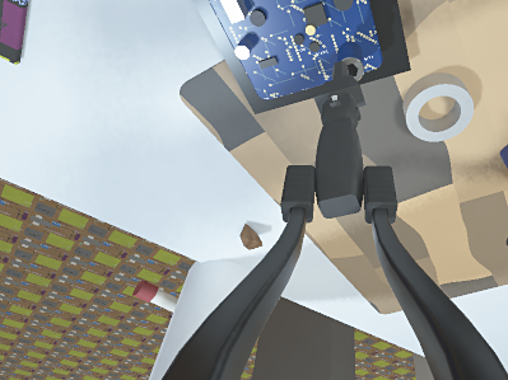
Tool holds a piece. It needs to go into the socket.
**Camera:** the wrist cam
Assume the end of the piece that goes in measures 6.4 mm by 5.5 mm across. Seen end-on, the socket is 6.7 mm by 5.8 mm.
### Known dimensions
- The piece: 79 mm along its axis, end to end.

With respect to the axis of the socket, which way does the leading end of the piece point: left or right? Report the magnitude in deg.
0°
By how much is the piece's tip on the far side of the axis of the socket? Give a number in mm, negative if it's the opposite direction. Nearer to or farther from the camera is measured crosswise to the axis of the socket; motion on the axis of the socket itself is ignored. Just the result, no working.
-2.8
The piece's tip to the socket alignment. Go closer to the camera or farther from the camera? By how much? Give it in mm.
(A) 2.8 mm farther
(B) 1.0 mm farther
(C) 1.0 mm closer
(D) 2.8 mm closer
A
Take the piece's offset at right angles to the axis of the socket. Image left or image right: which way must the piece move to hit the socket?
Image right
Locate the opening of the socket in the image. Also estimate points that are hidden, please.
(350, 70)
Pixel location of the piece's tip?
(340, 65)
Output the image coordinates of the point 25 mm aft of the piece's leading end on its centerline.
(340, 96)
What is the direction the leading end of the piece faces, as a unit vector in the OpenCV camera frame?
[0.00, -0.67, 0.74]
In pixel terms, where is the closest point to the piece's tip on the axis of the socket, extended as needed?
(350, 72)
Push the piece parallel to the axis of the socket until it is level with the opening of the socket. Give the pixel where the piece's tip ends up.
(340, 64)
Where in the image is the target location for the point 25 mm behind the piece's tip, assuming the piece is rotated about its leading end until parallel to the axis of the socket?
(339, 96)
